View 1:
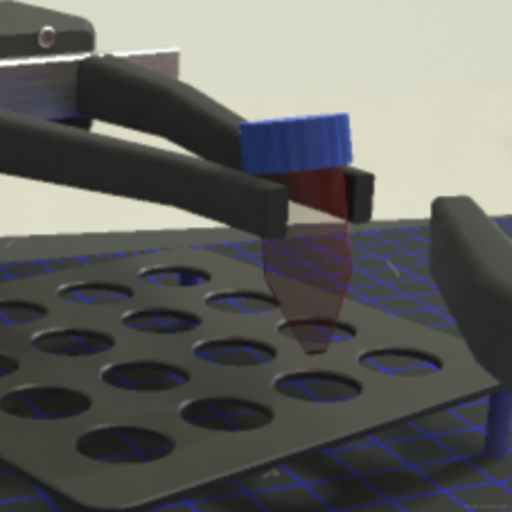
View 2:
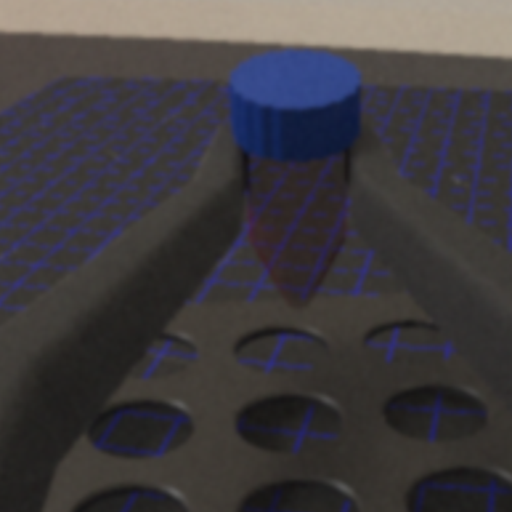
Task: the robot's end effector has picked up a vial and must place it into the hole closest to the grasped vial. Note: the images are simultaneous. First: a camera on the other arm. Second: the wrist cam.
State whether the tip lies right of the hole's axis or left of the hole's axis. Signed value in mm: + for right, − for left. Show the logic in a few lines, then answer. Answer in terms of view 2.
Tip at [298, 301], hole at [282, 347]
Gap along the axis ≈ 7.8 mm
Pushed straight in, it lands at [299, 340]
Its miss has a component of 18.0 px right
Scale that way ≈ 5.63 px/mm
Offset = 18.0 / 5.63 = 3.2 mm
So: 3.2

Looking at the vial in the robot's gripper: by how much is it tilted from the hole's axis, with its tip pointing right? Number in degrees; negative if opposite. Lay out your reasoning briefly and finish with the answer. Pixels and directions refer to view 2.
Tip at [298, 301]
30 mm back along its center line: [296, 154]
If it were straight, that would be at [294, 137]
The difference has a component of 1.2 px right
At about 6.18 px/mm, that's 1.2 / 6.18 = 0.2 mm
Its upper end leans asin(0.2 / 30) = 0° that way
So: 0

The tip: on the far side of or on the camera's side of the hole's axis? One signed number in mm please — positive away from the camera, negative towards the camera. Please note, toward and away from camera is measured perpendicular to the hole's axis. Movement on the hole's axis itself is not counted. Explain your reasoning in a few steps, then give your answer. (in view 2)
View 2: tip at [298, 301], hole at [282, 347]
View 1: tip at [315, 352], hole at [317, 385]
Let g be the gap along the axis, d the offset away from view 2's camera, and s the offset to the right in view 2
s ≈ 3.2 mm
In view 2 it looks 7.9 mm out along the axis: 0.87 g + 0.49 d - 0.01 s = 7.9
In view 1 it looks 6.0 mm out along the axis: 0.93 g - 0.26 d - 0.25 s = 6.0
Solving: g = 7.9 mm, d = 2.1 mm
So: 2.1

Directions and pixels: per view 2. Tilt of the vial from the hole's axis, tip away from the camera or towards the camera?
Away
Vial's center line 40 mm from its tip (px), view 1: [295, 137]
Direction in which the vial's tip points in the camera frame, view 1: [0.10, 0.99, 0.10]
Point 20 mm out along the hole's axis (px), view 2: [278, 243]
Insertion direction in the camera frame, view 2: [0.03, 0.95, 0.31]
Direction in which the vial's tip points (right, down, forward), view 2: [0.01, 0.86, 0.50]
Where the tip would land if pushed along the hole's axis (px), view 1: [313, 392]

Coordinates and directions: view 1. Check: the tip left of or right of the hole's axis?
Left

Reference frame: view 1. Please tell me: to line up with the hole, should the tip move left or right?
Right
